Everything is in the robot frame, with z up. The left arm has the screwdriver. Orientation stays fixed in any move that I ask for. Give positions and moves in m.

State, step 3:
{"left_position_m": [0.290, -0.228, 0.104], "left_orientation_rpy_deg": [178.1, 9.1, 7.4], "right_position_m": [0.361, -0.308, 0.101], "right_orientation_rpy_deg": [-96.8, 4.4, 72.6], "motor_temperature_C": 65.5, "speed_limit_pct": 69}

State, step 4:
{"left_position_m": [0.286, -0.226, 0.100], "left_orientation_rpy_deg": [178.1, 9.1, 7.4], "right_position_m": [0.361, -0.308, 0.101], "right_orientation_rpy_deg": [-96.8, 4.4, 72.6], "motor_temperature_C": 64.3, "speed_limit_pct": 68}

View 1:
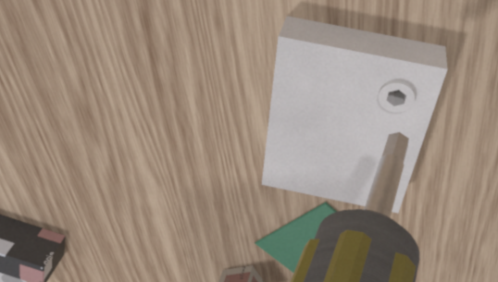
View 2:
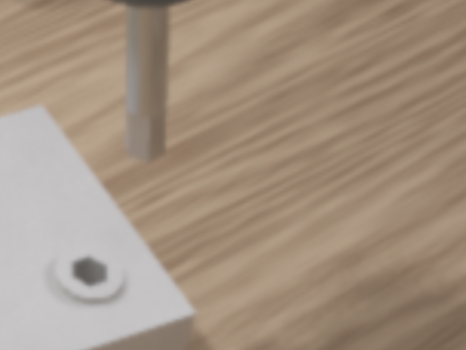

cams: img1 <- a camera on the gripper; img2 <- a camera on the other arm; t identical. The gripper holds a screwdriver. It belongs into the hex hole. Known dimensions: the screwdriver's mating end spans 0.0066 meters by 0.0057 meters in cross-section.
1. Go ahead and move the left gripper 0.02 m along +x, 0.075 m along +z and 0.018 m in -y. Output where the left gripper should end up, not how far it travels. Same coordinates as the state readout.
[0.306, -0.244, 0.175]
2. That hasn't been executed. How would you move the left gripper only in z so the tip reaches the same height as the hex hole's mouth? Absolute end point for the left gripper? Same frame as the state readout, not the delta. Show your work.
Now at [0.286, -0.226, 0.100]
Move by [0.000, 0.000, -0.029]
x: 0.286 + 0.000 = 0.286
y: -0.226 + 0.000 = -0.226
z: 0.100 - 0.029 = 0.071
So: [0.286, -0.226, 0.071]
